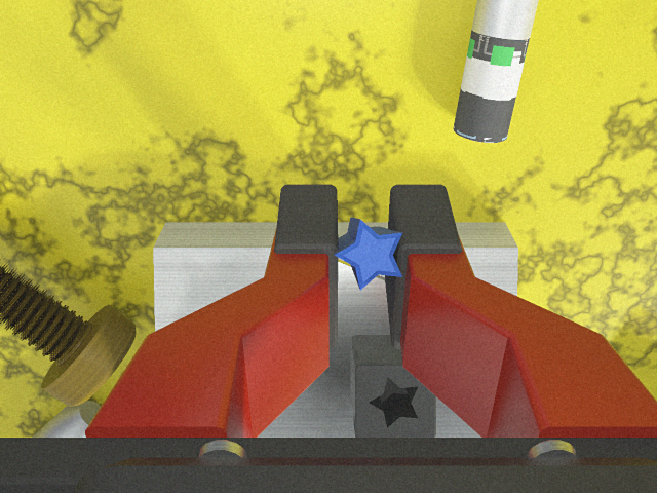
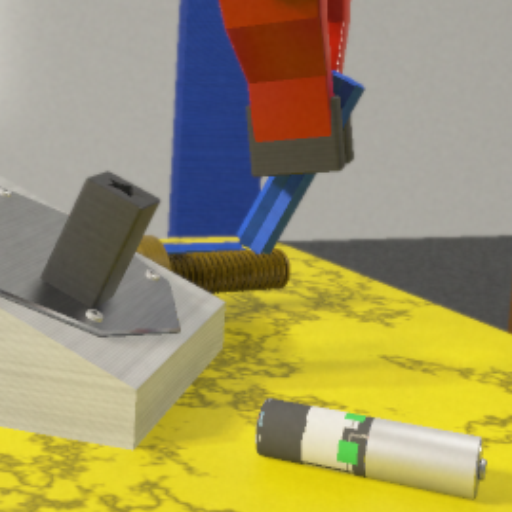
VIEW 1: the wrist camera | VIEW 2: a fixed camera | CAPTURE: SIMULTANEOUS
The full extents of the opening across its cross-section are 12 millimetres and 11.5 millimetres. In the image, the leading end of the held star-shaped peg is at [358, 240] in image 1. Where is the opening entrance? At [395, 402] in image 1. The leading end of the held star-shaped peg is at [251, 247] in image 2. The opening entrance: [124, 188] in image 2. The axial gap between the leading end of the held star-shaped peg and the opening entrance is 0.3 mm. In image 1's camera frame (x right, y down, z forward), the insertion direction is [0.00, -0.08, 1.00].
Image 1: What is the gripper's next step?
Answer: Move the held star-shaped peg 0.88 cm to the right and 3.70 cm toward the bottom of the picture. Then guide it straight in.
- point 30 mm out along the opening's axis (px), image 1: [411, 451]
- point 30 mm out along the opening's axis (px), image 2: [171, 90]
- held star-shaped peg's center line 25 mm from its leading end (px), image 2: [295, 168]
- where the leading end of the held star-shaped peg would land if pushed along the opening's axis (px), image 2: [250, 247]
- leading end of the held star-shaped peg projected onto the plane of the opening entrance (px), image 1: [358, 240]
